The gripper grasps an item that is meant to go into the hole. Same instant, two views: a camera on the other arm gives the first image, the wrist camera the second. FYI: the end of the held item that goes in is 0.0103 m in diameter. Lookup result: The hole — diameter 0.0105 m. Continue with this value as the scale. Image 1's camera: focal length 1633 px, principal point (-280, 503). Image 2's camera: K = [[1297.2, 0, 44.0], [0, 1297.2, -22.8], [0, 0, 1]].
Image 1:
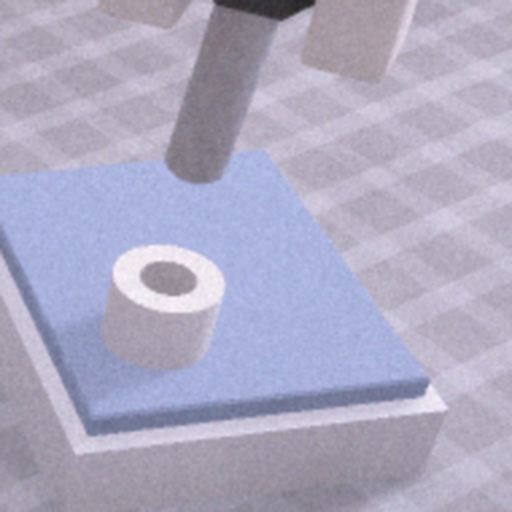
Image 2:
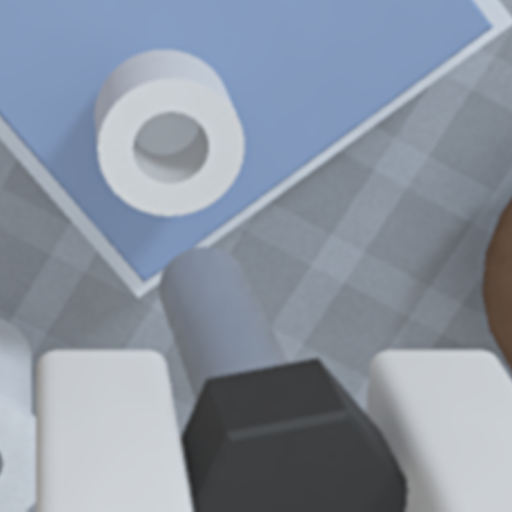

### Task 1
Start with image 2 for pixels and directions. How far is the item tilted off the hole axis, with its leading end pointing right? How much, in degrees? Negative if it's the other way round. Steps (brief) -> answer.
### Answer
Leading end at (199, 282)
30 mm back along its center line: (261, 426)
If it were straight, that would be at (236, 427)
The difference has a component of 24.7 px right
At about 10.53 px/mm, that's 24.7 / 10.53 = 2.3 mm
Its tail end leans asin(2.3 / 30) = 4° that way, so its leading end points left
So: -4

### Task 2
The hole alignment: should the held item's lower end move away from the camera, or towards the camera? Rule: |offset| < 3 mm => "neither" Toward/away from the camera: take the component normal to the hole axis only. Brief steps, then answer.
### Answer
Image 2: leading end at (199, 282), hole at (171, 147)
Image 1: leading end at (192, 170), hole at (168, 278)
Let g be the gap along the axis, d the offset away from image 2's camera, and s the offset to the right in image 2
s ≈ -0.7 mm
In image 2 it looks 16.0 mm out along the axis: 0.37 g + 0.93 d + 0.01 s = 16.0
In image 1 it looks 18.1 mm out along the axis: 0.81 g - 0.59 d + 0.04 s = 18.1
Solving: g = 27.1 mm, d = 6.4 mm
So: Towards
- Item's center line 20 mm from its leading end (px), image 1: (228, 66)
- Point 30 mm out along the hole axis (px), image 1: (203, 135)
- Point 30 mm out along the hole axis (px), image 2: (196, 242)
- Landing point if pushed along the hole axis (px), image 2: (177, 191)
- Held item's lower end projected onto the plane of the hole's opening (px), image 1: (162, 299)
